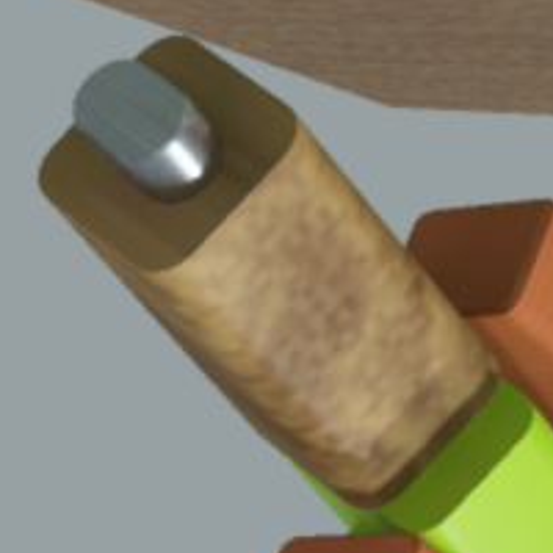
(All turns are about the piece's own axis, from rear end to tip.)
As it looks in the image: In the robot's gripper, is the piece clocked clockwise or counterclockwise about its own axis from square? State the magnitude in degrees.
25.9° clockwise

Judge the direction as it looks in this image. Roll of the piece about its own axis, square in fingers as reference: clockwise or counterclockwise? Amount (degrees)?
25.9° clockwise

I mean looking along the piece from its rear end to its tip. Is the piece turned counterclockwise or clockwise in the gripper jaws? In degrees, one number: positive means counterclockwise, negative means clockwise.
25.9
